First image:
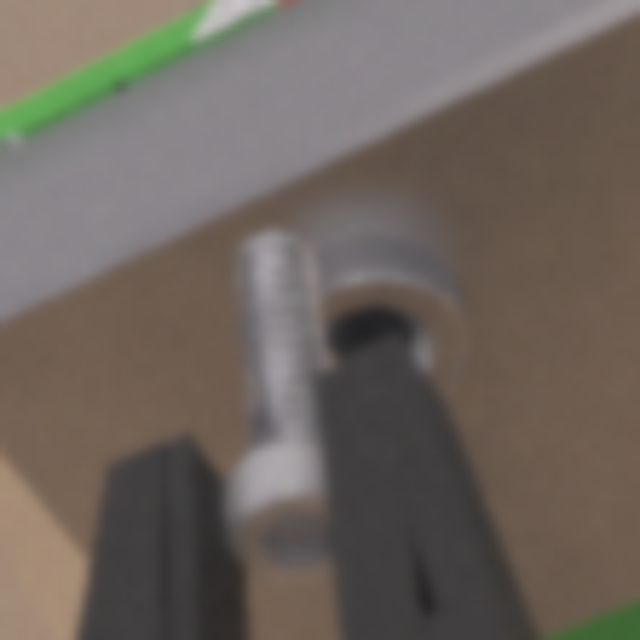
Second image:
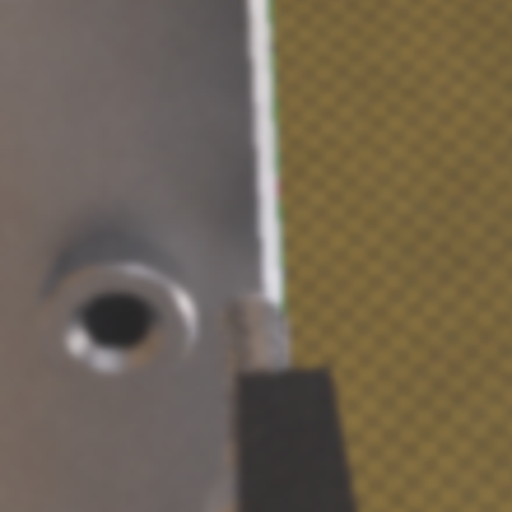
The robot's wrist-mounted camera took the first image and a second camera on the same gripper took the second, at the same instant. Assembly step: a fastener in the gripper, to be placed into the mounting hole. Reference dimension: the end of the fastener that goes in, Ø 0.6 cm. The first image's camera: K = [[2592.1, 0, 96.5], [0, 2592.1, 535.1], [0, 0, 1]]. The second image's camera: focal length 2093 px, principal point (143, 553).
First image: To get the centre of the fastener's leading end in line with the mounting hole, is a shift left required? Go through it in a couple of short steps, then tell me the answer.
Tip at (275, 263), mounting hole at (373, 351)
Gap along the axis ≈ 2.1 mm
Pushed straight in, it lands at (273, 247)
Its miss has a component of 87.8 px left
Scale that way ≈ 13.33 px/mm
Offset = 87.8 / 13.33 = 6.6 mm
So: No

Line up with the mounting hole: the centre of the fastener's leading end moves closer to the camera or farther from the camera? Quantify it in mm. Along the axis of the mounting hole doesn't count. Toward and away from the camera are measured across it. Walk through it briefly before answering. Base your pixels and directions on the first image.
The first image: tip at (275, 263), mounting hole at (373, 351)
The second image: tip at (252, 319), mounting hole at (116, 331)
Let g be the gap along the axis, d the offset away from the first image's camera, and s the offset to the right in the first image
s ≈ -6.6 mm
In the first image it looks -7.3 mm out along the axis: 0.62 g + 0.78 d + 0.02 s = -7.3
In the second image it looks -1.3 mm out along the axis: 0.59 g - 0.23 d + 0.77 s = -1.3
Solving: g = 2.2 mm, d = -10.9 mm
So: Farther, 10.9 mm

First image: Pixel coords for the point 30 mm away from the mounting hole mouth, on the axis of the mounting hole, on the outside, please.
(408, 623)

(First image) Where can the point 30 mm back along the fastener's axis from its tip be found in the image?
(298, 537)

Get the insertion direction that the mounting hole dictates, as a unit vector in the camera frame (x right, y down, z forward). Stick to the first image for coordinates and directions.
[0.00, -0.67, 0.74]

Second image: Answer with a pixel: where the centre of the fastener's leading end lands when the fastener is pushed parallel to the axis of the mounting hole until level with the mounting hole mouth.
(251, 305)
